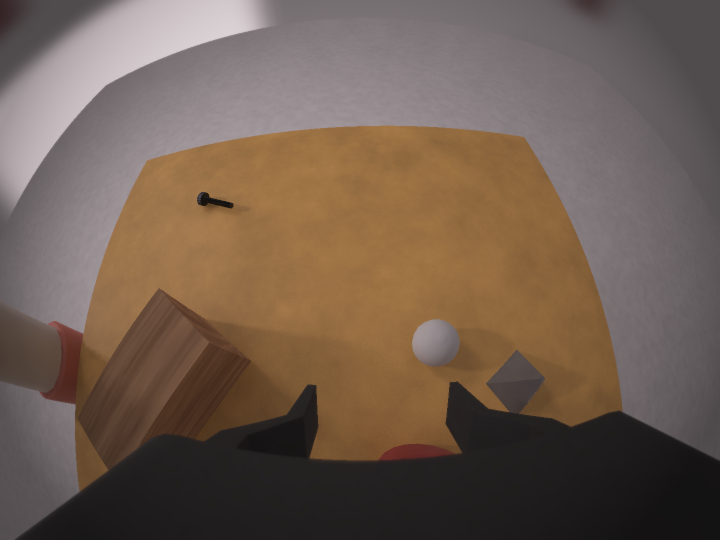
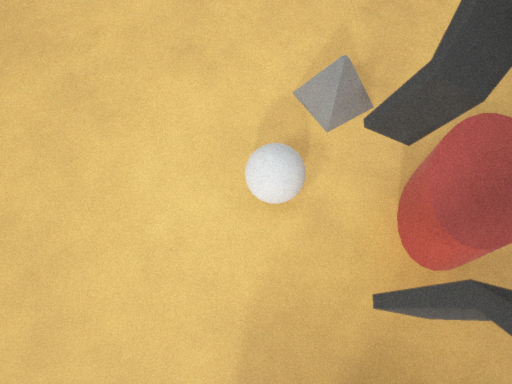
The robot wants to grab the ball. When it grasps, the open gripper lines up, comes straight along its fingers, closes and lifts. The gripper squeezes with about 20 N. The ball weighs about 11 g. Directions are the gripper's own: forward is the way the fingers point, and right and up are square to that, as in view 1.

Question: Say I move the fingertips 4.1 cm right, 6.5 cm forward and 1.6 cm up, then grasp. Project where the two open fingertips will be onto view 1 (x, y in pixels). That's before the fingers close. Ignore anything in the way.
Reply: (393, 340) and (477, 337)

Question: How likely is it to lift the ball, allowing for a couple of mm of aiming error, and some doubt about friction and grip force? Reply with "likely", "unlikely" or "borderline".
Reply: likely

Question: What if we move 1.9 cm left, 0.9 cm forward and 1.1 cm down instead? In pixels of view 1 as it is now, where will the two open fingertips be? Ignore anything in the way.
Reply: (282, 415) and (402, 418)

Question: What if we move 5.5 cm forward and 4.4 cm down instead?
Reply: (332, 427) and (418, 425)

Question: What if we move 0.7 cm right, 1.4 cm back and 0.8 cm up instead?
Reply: (329, 405) and (474, 399)

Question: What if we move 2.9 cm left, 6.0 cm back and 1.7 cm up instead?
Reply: (177, 433) and (407, 457)

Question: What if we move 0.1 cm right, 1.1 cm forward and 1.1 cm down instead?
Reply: (323, 416) and (441, 413)

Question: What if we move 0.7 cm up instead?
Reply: (316, 393) and (448, 391)

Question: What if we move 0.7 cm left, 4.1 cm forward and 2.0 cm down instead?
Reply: (316, 406) and (413, 405)

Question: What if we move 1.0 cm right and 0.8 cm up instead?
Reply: (338, 392) and (468, 387)
